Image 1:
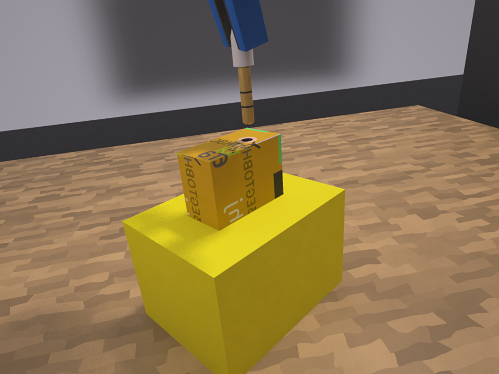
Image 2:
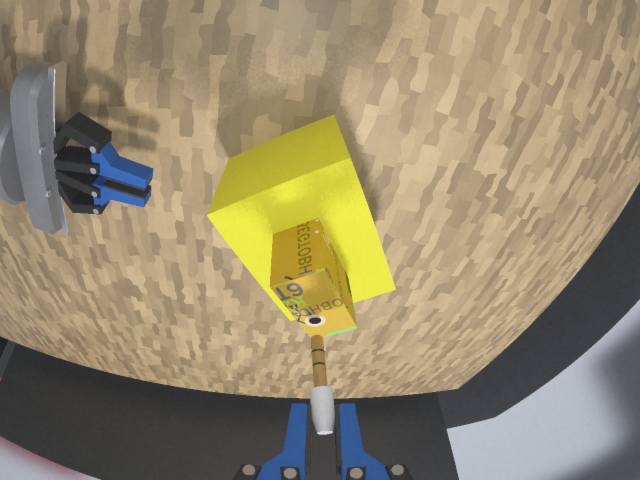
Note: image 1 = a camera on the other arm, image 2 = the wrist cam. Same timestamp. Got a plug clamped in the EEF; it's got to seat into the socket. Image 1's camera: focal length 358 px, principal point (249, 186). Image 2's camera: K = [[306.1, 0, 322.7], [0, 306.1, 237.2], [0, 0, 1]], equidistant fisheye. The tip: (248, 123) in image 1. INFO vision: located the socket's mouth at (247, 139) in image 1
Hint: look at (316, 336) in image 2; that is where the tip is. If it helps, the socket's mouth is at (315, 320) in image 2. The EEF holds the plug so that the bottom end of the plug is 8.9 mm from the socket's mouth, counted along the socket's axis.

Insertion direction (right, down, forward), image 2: [-0.08, -0.64, 0.76]
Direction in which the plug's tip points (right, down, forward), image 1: [0.09, 0.91, 0.42]
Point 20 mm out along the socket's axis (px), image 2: (317, 353)
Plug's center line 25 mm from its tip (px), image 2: (320, 380)

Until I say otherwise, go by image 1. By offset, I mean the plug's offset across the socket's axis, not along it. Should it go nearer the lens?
Yes

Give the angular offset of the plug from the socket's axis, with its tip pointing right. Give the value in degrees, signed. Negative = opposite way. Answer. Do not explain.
0.3
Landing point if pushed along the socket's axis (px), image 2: (315, 322)
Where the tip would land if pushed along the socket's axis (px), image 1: (250, 139)
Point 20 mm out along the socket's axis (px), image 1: (243, 103)
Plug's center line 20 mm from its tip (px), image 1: (245, 85)
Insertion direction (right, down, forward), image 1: [0.08, 0.91, 0.41]

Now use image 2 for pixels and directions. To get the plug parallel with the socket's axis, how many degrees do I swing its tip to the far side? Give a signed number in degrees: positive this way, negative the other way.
-0.3
